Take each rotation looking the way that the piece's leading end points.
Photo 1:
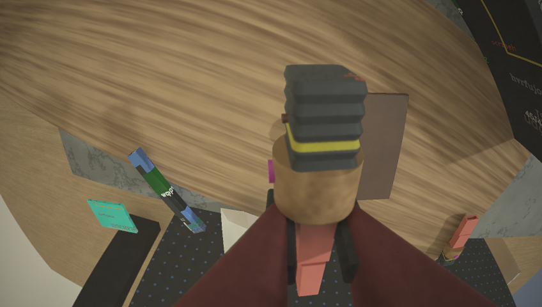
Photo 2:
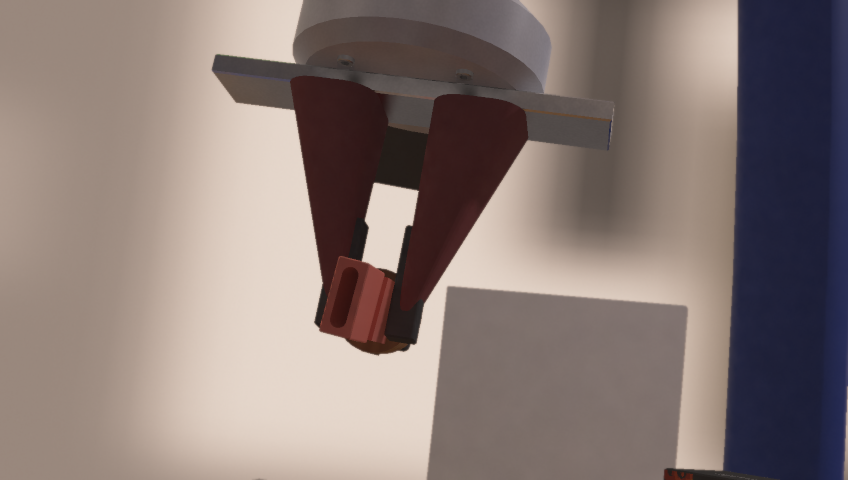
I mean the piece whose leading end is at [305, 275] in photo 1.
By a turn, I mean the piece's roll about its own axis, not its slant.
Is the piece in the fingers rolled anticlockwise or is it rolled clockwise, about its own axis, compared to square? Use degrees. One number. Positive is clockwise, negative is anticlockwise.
-5
